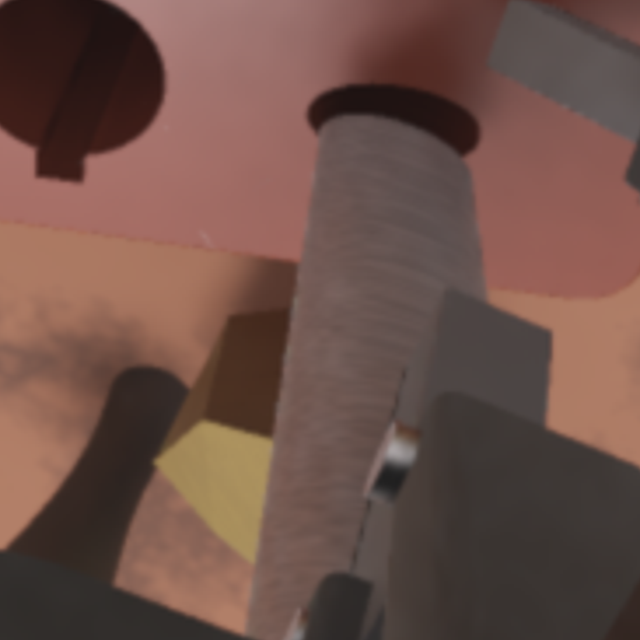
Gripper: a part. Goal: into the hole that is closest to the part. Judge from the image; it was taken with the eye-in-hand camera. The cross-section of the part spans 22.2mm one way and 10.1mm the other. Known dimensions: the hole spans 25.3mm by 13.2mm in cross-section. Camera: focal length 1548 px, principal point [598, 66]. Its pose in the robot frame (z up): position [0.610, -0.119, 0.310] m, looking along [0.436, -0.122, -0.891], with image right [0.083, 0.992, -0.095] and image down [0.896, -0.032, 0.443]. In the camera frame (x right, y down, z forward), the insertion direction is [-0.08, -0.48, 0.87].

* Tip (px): [396, 158]
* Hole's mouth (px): [394, 125]
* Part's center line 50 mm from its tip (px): [396, 318]
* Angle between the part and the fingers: 11°
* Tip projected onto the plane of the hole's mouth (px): [399, 115]
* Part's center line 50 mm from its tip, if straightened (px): [380, 403]
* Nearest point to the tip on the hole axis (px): [391, 168]
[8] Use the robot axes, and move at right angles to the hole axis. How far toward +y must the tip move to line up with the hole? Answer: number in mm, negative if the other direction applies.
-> -1
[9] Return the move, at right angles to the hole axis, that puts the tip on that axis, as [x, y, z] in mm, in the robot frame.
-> [1.4, -0.9, 0.1]
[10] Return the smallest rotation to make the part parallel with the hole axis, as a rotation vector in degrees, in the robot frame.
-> [4, 12, -2]
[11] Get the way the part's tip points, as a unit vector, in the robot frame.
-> [0.15, -0.23, -0.96]
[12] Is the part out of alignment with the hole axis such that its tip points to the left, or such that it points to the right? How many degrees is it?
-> Left, 1°
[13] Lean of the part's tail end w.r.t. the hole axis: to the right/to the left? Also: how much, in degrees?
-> Right, 1°
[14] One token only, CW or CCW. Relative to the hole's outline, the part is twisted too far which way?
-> CW
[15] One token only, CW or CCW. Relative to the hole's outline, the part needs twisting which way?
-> CCW
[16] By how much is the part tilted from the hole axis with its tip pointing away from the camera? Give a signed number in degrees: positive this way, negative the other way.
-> 12
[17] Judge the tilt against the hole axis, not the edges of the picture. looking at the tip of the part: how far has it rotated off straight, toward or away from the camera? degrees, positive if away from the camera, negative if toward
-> +12°
